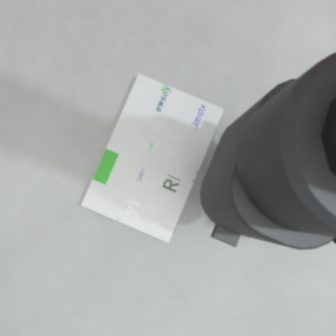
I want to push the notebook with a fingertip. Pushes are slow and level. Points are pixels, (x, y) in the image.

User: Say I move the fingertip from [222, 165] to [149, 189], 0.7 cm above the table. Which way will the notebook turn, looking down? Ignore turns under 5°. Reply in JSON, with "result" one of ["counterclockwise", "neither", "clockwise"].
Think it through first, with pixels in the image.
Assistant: In the image, it goes mostly left.
The center of mass is at [152, 157].
The push's line passes below the center of mass.
Pushing left, below the center of mass, turns it clockwise.
Answer: {"result": "clockwise"}
